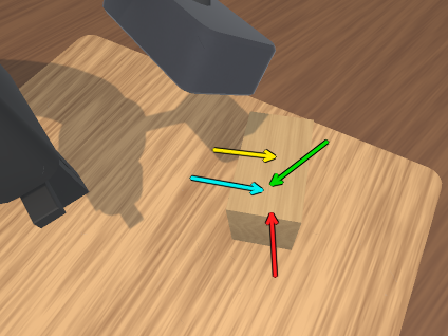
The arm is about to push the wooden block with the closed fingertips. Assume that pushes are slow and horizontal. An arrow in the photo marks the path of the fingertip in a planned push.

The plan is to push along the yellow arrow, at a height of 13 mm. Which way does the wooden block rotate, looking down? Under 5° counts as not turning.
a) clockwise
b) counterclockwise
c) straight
a
